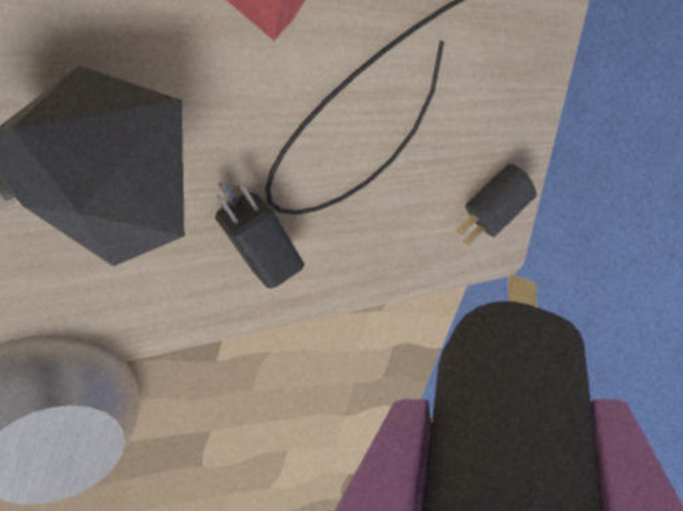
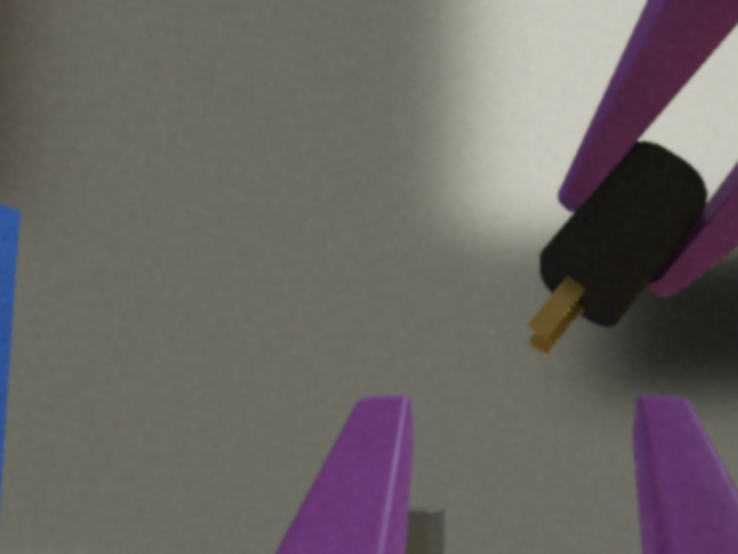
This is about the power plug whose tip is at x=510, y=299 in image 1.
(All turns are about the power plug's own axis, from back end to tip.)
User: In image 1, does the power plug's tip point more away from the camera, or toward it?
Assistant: away
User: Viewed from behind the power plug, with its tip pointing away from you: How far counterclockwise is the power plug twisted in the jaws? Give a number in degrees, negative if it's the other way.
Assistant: -25
